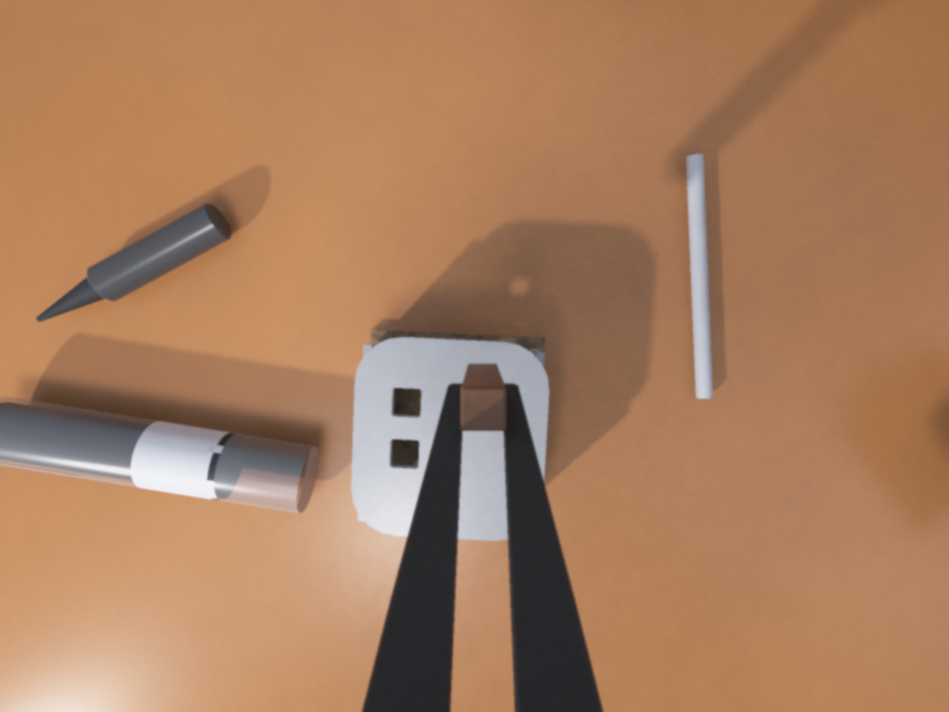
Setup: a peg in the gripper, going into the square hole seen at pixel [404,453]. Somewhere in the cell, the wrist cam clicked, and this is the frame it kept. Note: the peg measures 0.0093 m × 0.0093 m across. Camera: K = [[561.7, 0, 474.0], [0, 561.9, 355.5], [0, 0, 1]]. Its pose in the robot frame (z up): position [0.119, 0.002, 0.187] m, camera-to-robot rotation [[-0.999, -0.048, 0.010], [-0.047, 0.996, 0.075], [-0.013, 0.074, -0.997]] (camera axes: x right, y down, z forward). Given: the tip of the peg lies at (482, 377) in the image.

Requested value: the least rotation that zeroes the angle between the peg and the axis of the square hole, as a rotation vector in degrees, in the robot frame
[-1, 0, 0]

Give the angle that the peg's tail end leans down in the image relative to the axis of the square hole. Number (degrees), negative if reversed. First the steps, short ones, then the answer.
Tip at (482, 377)
50 mm back along its center line: (483, 400)
If it were straight, that would be at (482, 403)
The difference has a component of 2.4 px up in the image
At about 4.42 px/mm, that's 2.4 / 4.42 = 0.5 mm
Its tail end leans asin(0.5 / 50) = 1° that way, so its tip points down in the image
Answer: -1

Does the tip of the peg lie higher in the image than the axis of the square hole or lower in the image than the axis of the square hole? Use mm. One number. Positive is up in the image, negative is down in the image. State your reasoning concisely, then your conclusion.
Tip at (482, 377), square hole at (404, 453)
Gap along the axis ≈ 22.2 mm
Pushed straight in, it lands at (482, 370)
Its miss has a component of 83.2 px up in the image
Scale that way ≈ 2.79 px/mm
Offset = 83.2 / 2.79 = 29.8 mm
Answer: 29.8

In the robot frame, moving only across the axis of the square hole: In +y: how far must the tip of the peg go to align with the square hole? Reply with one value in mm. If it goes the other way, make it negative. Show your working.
Move right ≈ -27.7 mm, along [-1.00, -0.05, 0.00]
Move down in the image ≈ 29.8 mm, along [-0.05, 1.00, 0.00]
y: -27.7 × -0.05 + 29.8 × 1.0 = 31.2 mm
Answer: 31.2

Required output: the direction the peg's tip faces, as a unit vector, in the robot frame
[0.00, 0.01, -1.00]

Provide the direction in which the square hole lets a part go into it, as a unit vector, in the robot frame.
[0.00, 0.00, -1.00]
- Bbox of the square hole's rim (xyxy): [389, 438, 419, 468]
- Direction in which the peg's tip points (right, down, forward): [0.01, -0.06, 1.00]
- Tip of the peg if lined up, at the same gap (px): (395, 471)
